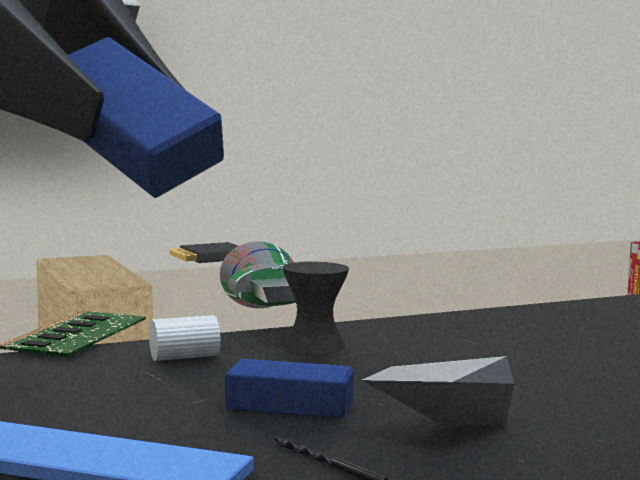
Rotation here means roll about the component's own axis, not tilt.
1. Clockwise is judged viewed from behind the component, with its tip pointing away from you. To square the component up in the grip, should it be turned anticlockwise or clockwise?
anticlockwise

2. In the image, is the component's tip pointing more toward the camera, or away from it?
toward

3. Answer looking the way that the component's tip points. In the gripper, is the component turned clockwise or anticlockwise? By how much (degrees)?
clockwise, 26 degrees

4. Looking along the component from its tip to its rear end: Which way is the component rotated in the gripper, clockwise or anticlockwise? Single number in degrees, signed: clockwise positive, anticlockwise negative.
-26
